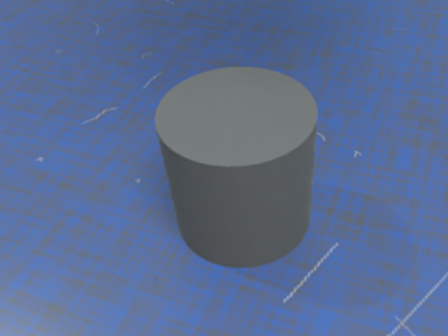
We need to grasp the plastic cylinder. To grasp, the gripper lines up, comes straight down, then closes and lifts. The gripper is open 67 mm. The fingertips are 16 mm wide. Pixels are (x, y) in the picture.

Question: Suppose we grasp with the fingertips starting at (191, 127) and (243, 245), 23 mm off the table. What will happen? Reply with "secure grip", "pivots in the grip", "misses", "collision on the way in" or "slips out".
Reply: secure grip
